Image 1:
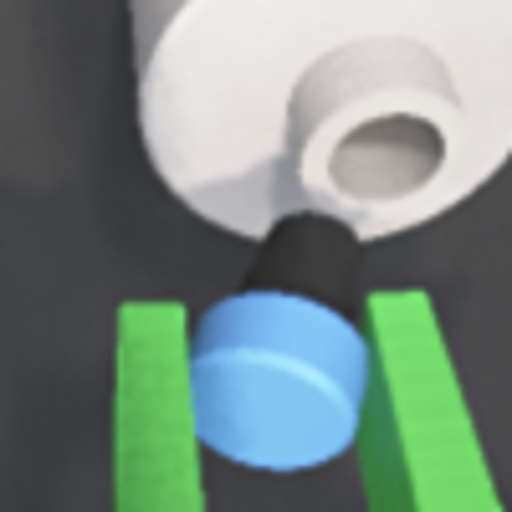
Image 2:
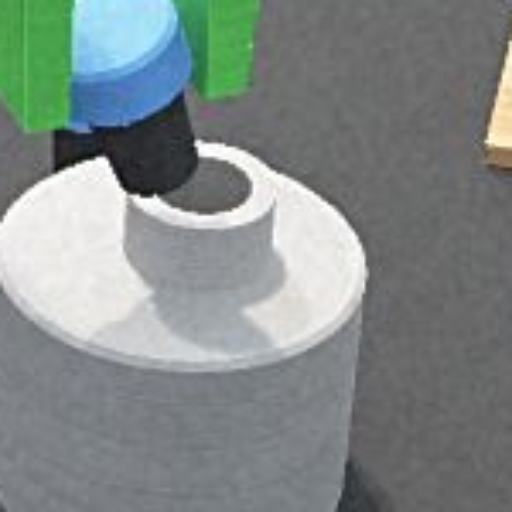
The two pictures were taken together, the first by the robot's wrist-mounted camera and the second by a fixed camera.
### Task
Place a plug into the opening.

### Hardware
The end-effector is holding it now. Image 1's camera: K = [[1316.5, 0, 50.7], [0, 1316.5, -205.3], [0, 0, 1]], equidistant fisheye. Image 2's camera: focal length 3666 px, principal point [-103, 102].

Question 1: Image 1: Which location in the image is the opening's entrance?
[387, 159]
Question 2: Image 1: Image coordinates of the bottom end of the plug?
[314, 248]
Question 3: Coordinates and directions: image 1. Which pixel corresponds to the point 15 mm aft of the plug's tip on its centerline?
[288, 333]
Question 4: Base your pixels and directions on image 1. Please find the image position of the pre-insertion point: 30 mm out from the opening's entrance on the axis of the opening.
[437, 332]
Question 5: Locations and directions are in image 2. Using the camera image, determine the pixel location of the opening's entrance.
[201, 184]
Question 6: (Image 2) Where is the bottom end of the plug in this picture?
[157, 167]
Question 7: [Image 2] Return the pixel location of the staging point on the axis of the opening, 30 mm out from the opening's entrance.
[214, 18]
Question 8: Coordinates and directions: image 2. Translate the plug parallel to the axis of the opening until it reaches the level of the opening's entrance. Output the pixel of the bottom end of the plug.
[154, 219]
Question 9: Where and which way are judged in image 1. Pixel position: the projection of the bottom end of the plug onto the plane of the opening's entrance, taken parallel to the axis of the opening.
[303, 196]
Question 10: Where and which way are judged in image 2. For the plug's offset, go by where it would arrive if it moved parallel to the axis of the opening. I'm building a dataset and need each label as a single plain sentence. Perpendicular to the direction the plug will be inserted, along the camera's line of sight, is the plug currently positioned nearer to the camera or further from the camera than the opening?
It is positioned nearer to the camera.
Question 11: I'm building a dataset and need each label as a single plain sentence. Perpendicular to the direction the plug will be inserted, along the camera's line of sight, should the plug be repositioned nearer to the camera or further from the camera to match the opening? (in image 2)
It should be repositioned further from the camera.
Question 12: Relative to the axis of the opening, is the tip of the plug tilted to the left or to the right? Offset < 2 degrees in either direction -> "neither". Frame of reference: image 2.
Right
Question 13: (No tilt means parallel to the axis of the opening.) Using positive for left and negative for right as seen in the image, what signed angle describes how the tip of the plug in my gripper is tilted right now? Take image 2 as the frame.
-18°
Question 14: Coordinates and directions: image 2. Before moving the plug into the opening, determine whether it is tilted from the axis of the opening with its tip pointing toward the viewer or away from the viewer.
Away
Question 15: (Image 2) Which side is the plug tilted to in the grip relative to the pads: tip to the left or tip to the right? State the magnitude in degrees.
Right, 21 degrees
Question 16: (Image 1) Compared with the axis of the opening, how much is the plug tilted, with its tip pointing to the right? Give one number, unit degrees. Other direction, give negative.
19
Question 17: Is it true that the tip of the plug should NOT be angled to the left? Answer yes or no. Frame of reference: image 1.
no
